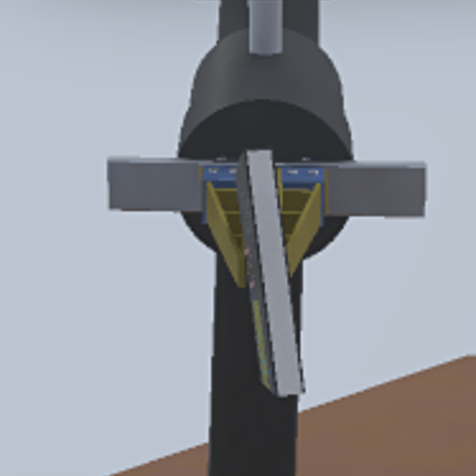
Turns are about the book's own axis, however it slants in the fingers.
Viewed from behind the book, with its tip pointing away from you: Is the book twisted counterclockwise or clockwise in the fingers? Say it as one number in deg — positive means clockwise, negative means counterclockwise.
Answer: 7

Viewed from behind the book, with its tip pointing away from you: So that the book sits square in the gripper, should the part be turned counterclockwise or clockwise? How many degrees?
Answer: counterclockwise, 7°

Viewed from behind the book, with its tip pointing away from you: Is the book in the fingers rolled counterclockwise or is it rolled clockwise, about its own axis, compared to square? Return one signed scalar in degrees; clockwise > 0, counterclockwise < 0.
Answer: 7

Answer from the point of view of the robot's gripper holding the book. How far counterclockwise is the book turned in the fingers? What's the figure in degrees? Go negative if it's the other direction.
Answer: -7
